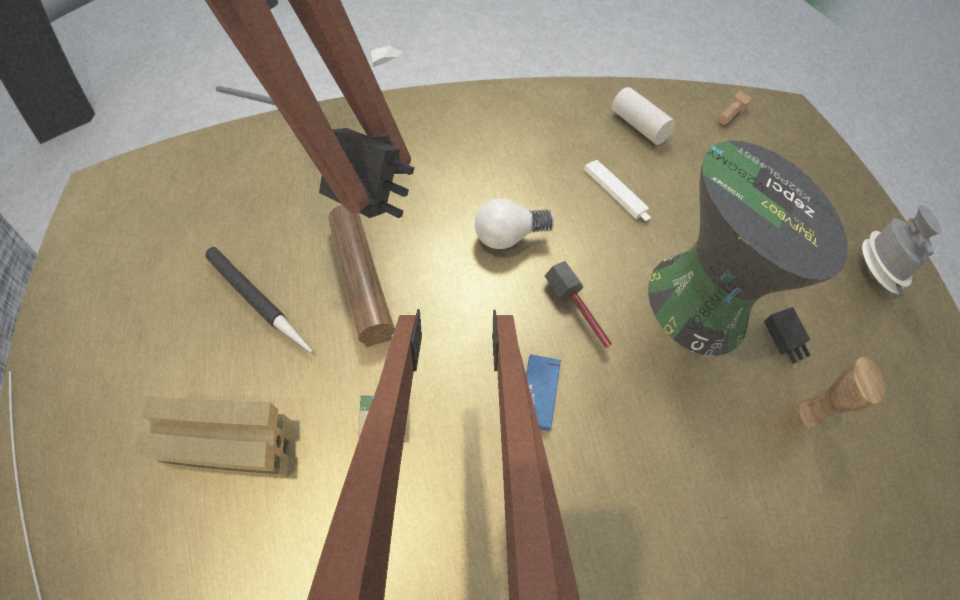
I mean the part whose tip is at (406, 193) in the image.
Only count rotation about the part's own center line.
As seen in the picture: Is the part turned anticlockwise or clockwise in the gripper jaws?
clockwise
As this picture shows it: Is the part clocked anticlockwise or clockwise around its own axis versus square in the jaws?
clockwise
